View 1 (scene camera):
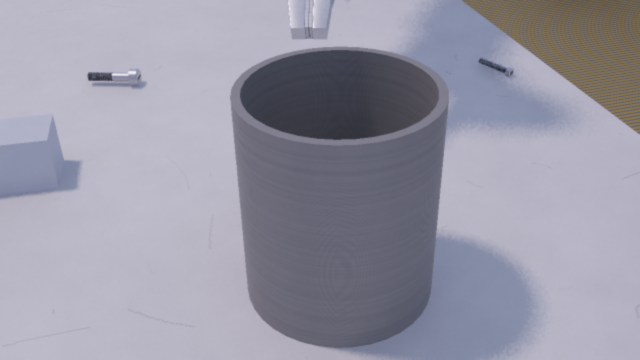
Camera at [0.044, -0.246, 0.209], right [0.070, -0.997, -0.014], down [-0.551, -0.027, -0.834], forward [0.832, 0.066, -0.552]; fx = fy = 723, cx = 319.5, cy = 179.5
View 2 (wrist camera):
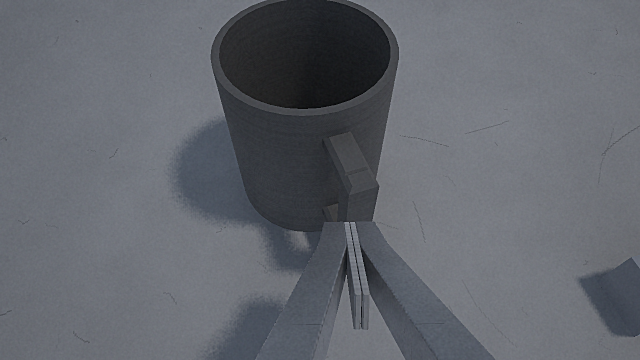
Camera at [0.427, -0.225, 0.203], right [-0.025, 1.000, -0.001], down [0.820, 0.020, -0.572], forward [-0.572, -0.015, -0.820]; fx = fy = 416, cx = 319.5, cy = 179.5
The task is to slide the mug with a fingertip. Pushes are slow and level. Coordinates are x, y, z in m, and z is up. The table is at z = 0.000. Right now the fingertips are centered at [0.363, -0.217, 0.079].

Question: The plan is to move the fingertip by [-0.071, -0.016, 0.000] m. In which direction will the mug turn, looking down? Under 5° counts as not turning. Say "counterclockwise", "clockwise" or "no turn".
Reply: no turn
